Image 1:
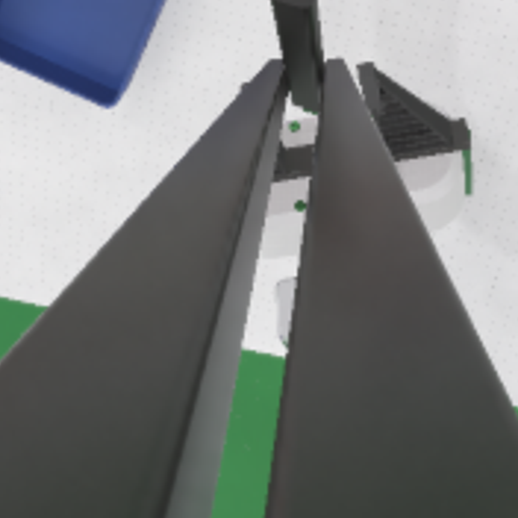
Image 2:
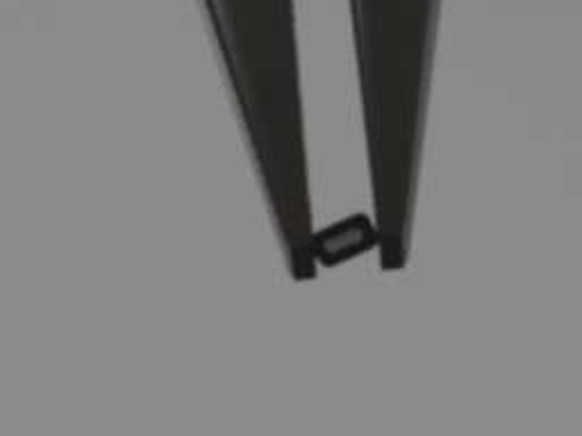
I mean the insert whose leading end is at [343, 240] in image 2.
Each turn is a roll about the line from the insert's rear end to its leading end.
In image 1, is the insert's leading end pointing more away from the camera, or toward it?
Away
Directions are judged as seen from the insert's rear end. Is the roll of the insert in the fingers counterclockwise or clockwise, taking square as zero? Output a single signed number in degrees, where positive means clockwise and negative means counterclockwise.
17
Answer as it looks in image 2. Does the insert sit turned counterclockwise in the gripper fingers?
Yes
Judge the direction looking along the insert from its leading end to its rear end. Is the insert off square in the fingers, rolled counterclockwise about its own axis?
Yes
